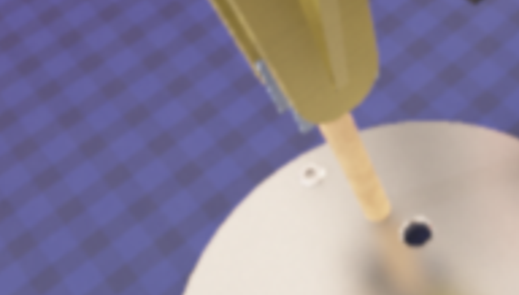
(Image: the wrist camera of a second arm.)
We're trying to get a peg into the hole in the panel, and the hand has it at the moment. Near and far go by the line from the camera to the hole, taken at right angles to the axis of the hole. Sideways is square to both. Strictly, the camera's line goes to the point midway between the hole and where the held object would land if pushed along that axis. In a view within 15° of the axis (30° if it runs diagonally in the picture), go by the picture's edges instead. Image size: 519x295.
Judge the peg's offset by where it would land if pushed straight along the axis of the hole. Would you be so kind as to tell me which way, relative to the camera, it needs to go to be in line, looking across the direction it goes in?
Toward the camera
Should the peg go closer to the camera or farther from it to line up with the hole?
Closer
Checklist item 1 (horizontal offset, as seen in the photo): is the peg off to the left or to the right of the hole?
Left
